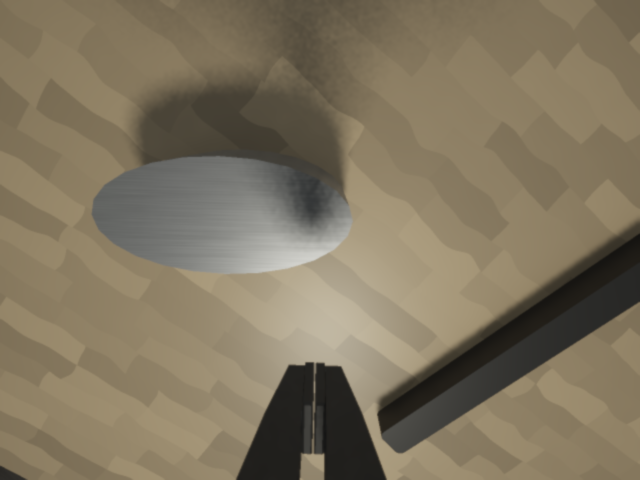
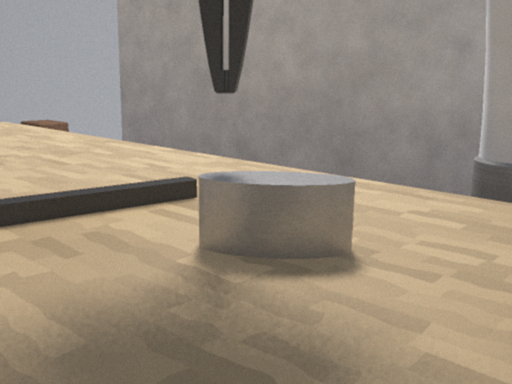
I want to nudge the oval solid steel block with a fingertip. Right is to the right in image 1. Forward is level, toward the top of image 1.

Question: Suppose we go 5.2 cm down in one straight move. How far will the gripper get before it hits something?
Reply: All the way
